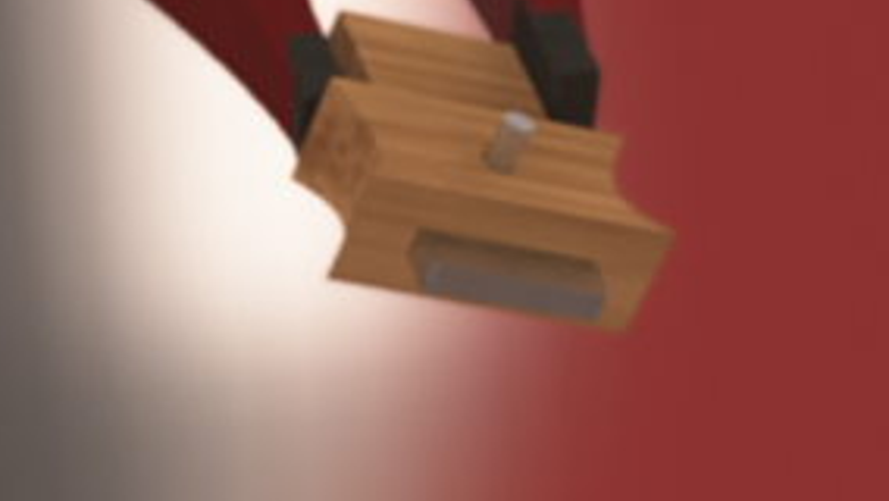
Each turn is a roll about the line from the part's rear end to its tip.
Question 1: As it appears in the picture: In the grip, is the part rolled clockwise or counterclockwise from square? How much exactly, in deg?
19 degrees clockwise
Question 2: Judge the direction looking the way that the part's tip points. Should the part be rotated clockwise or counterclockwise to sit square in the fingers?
clockwise
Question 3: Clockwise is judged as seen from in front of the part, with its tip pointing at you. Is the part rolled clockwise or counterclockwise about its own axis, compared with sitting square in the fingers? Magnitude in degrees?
19 degrees clockwise
